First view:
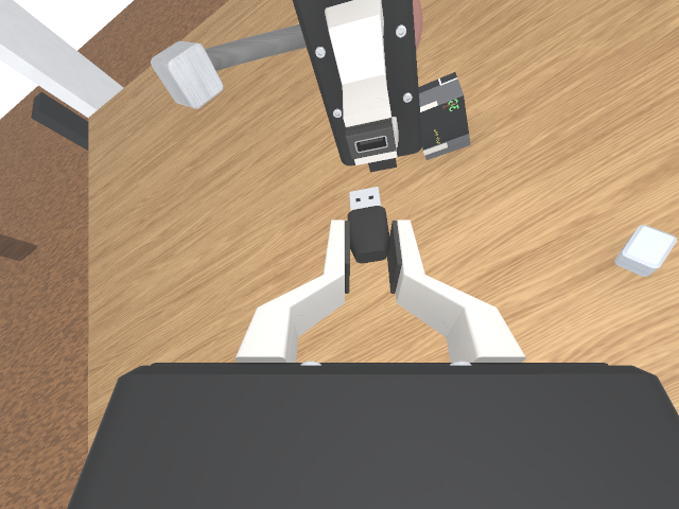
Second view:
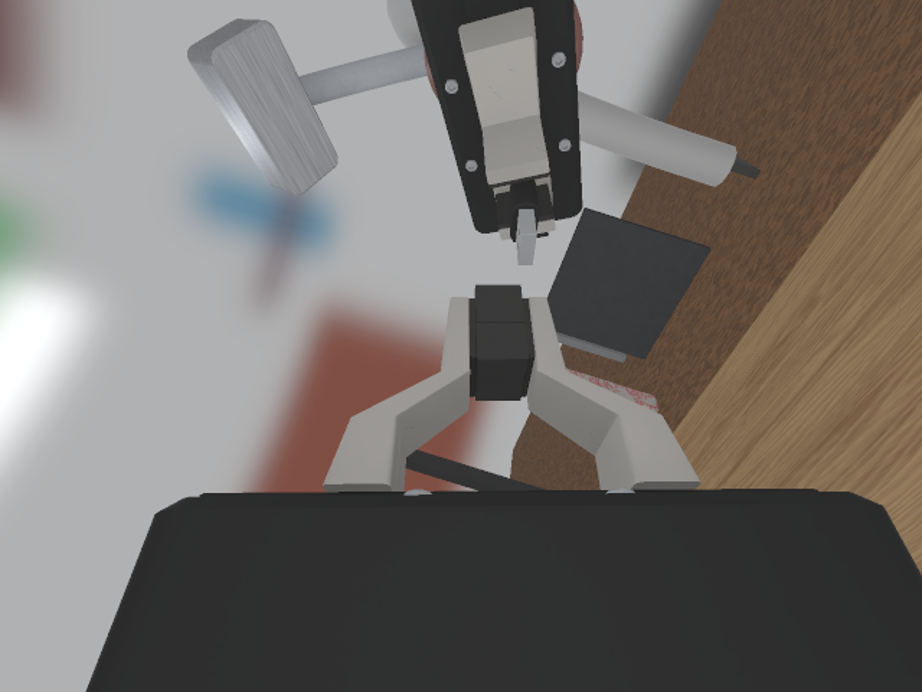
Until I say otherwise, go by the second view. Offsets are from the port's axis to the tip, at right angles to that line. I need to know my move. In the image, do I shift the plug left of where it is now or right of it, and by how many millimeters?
Left of it, 10.5 mm
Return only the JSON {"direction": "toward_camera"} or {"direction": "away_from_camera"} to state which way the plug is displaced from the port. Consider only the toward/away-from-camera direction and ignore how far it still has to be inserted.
{"direction": "toward_camera"}
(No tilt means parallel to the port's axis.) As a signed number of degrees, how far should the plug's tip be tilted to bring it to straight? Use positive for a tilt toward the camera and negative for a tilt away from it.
-2°
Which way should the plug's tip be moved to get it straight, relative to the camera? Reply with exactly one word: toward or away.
away
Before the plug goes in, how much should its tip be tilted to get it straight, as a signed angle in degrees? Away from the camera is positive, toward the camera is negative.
+2°
